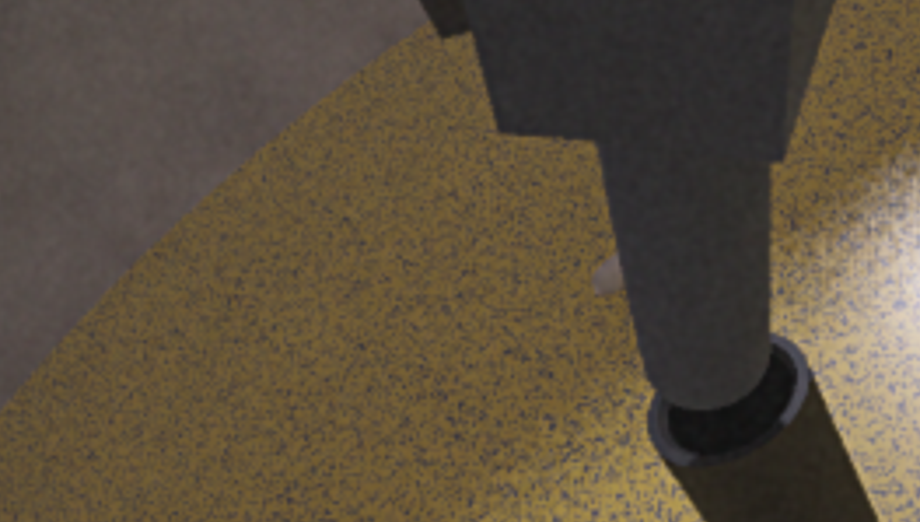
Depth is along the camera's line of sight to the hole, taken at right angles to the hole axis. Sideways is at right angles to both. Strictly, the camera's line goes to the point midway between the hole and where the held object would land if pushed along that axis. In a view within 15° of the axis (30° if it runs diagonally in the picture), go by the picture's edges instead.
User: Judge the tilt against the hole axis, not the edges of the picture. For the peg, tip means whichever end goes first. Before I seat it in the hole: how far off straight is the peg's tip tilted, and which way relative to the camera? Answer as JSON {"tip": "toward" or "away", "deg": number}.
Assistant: {"tip": "away", "deg": 22}

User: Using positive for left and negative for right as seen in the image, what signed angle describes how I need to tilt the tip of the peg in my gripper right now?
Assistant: -10°

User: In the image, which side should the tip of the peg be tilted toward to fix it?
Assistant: Right
